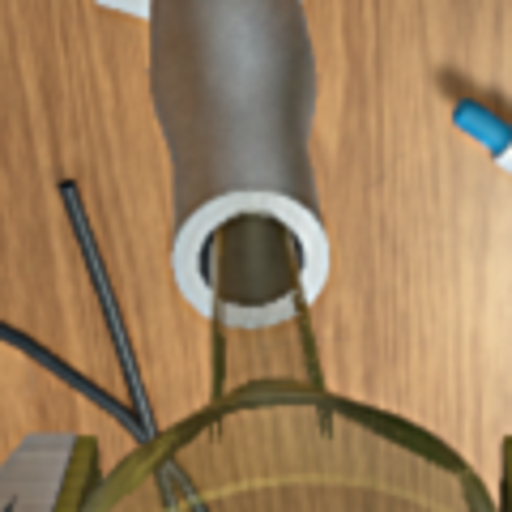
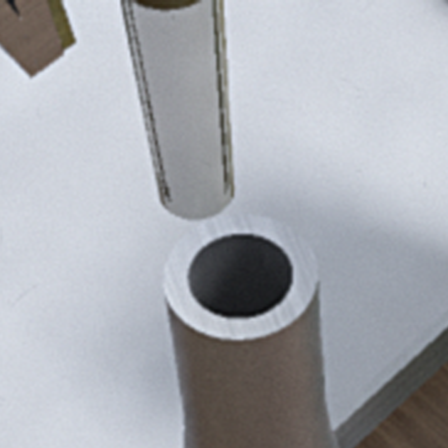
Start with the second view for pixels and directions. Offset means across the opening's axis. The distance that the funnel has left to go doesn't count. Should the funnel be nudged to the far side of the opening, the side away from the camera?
No
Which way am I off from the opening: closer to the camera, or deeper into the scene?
Deeper into the scene.
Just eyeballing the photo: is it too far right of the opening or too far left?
It's too far left.
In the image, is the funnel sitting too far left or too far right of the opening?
Left
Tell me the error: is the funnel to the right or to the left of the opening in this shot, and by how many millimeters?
To the left, 4 millimeters
